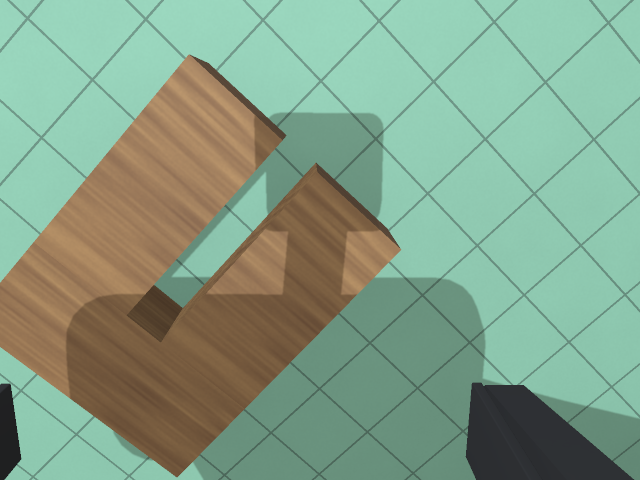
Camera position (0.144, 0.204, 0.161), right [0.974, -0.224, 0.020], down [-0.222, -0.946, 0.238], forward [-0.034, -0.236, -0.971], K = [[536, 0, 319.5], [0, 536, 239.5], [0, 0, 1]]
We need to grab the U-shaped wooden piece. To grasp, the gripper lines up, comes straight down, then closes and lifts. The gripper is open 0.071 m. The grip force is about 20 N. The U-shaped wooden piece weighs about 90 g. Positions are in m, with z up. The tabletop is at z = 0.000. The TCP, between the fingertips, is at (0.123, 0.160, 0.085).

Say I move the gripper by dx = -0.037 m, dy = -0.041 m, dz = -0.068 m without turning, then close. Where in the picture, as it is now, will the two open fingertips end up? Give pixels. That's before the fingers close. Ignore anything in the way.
(66, 438) and (303, 437)

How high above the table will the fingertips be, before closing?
0.017 m

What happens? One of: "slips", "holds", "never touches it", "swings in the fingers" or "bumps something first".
slips

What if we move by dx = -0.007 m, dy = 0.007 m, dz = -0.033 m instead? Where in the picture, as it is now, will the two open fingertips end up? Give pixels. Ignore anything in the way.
(56, 312) and (389, 312)

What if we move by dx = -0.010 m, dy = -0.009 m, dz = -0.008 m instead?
(7, 453) and (408, 451)
